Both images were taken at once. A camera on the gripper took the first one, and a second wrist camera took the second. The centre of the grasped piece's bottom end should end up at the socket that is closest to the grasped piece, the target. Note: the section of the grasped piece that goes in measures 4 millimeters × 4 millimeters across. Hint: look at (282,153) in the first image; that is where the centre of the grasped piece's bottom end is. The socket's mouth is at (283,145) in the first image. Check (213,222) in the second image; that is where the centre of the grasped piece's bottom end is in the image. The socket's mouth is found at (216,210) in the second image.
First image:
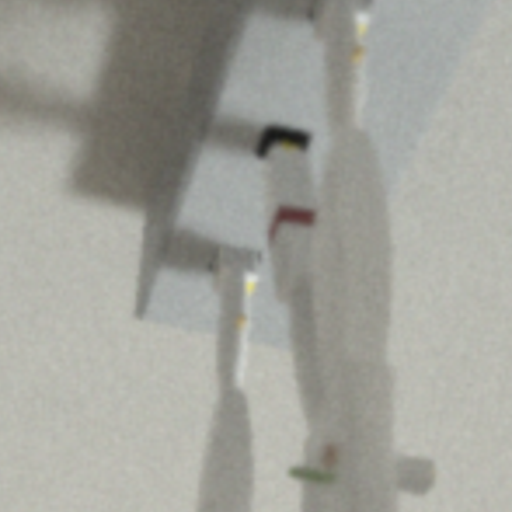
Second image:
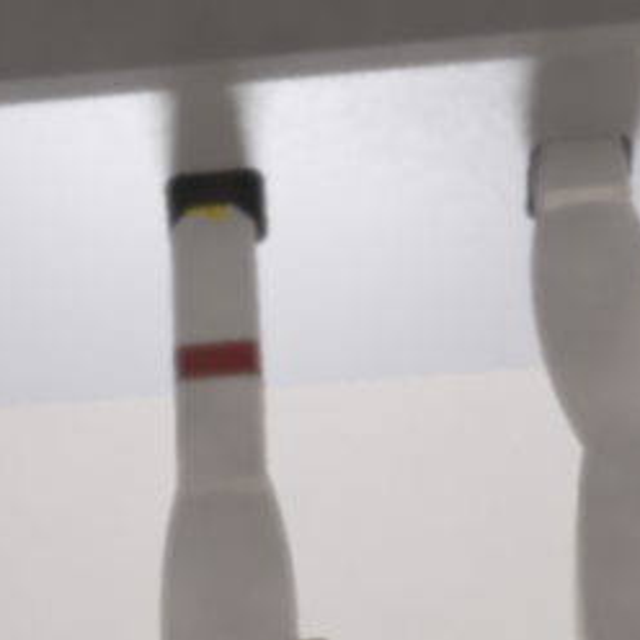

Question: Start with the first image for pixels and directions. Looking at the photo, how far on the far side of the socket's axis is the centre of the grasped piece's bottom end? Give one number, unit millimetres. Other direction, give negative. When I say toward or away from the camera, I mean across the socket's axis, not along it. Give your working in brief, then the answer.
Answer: The first image: tip at (282,153), socket at (283,145)
The second image: tip at (213,222), socket at (216,210)
Let g be the gap along the axis, d the offset away from the first image's camera, and s the offset to the right in the first image
s ≈ -0.1 mm
In the first image it looks 0.7 mm out along the axis: 0.66 g + 0.75 d = 0.7
In the second image it looks -0.2 mm across the axis (right is positive): -0.95 d + 0.32 s = -0.2
Solving: g = 0.9 mm, d = 0.2 mm
Answer: 0.2
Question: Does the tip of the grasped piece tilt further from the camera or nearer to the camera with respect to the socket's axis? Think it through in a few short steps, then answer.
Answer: Tip at (282,153)
20 mm back along its center line: (306,314)
If it were straight, that would be at (281,310)
The difference has a component of 5.1 px further from the camera
At about 7.8 px/mm, that's 5.1 / 7.8 = 0.7 mm
Its rear end leans asin(0.7 / 20) = 2° that way, so its tip points nearer to the camera
Answer: nearer
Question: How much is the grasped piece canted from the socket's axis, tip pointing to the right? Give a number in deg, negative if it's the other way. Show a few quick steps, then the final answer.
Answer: Tip at (282,153)
20 mm back along its center line: (306,314)
If it were straight, that would be at (281,310)
The difference has a component of 25.2 px to the right
At about 11.74 px/mm, that's 25.2 / 11.74 = 2.1 mm
Its rear end leans asin(2.1 / 20) = 6° that way, so its tip points to the left
Answer: -6
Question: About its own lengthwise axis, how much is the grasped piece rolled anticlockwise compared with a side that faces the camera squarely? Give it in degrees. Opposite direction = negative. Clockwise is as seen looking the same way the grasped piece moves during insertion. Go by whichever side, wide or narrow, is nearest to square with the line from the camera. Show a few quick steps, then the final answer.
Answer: Across its tip, its midline runs from (271,151) to (293,154)
Square to the camera, that would run from (271,154) to (293,151)
So it's rolled about 22° clockwise
Answer: -22
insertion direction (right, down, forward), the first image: [0.05, -0.78, 0.62]
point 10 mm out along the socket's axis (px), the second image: (221,352)
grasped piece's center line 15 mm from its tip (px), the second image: (222,469)
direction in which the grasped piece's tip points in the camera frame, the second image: [0.04, -0.84, 0.53]
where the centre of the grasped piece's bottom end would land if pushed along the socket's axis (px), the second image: (213,210)
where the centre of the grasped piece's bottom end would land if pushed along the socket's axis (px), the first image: (282,146)
